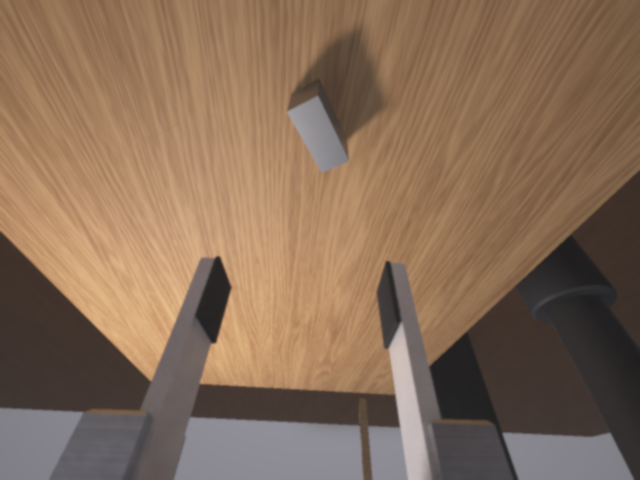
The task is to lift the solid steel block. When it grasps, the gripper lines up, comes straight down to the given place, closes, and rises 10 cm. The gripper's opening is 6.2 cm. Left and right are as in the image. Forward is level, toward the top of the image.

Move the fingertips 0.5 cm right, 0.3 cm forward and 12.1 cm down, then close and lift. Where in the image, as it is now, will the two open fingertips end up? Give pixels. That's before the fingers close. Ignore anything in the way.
(275, 127) and (366, 130)

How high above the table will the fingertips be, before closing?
1.9 cm

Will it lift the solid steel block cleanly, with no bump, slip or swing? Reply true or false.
true

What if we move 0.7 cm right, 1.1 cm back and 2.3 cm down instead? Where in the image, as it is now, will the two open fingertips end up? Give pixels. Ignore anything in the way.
(258, 248) and (386, 251)

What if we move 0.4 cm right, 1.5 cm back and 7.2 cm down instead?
(267, 191) and (368, 194)
